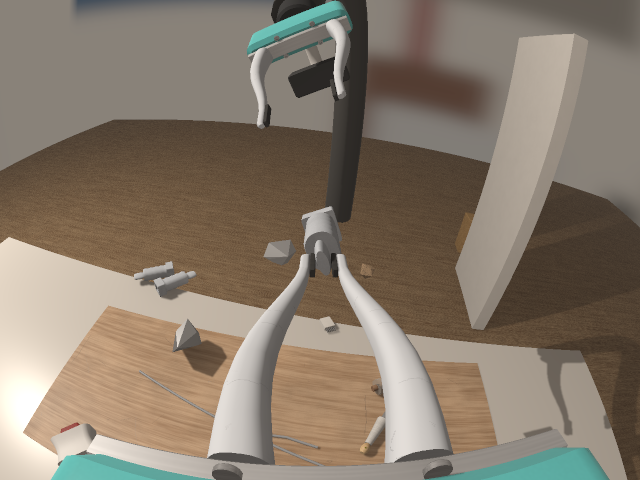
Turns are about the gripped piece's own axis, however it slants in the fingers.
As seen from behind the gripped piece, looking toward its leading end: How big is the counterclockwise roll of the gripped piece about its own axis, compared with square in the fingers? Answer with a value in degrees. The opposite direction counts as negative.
18
